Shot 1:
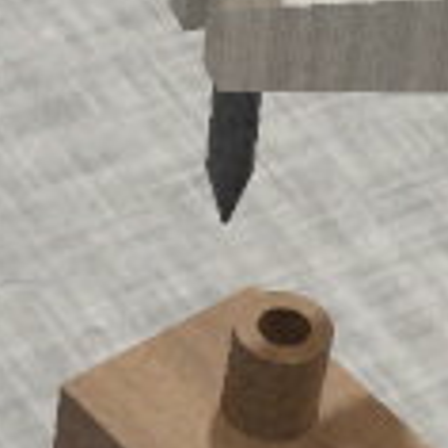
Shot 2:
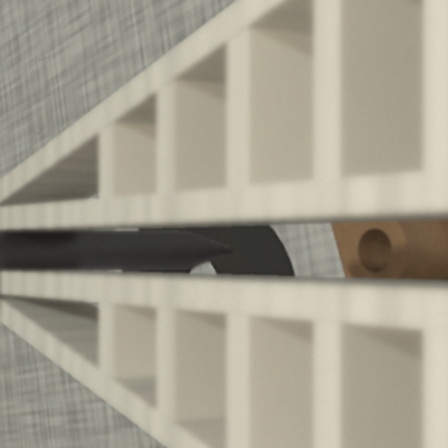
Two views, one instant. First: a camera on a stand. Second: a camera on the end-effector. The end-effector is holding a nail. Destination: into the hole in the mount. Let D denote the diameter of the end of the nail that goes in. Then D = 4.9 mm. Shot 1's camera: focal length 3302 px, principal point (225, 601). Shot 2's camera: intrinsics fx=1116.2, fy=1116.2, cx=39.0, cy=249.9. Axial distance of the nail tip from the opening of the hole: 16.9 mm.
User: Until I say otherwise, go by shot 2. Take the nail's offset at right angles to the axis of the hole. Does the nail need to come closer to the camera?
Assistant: Yes.

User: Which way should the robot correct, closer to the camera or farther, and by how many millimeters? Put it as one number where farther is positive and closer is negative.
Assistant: -8.7 mm

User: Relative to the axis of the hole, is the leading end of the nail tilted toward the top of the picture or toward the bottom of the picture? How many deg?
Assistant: down, 1°

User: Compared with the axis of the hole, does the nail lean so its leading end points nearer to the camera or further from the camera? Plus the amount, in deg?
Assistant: nearer, 2°

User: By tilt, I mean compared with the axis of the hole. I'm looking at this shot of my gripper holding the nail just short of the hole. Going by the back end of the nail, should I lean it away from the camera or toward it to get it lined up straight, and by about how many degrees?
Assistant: Toward the camera, 2°
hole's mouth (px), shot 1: (284, 326)
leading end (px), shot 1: (224, 221)
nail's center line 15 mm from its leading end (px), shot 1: (235, 107)
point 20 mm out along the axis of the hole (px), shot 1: (309, 186)
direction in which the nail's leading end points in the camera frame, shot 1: [-0.07, 0.65, 0.76]
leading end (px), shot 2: (231, 250)
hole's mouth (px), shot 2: (374, 250)
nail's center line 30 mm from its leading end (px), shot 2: (27, 250)
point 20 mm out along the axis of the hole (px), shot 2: (259, 254)
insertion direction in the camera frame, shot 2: [0.85, -0.02, 0.52]
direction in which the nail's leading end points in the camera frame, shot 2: [0.88, 0.00, 0.48]
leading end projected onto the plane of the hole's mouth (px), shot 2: (325, 247)
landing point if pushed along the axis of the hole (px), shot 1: (206, 339)
